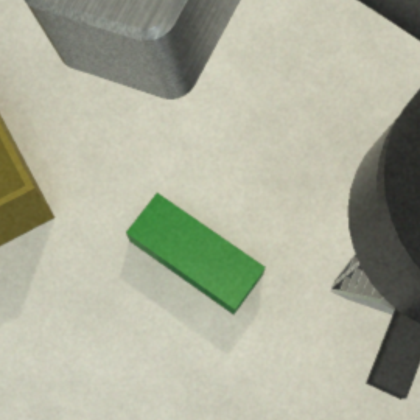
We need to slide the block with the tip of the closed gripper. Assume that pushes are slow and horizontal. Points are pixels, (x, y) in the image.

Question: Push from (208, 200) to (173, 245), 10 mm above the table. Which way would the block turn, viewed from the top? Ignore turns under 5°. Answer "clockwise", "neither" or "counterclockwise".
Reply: counterclockwise
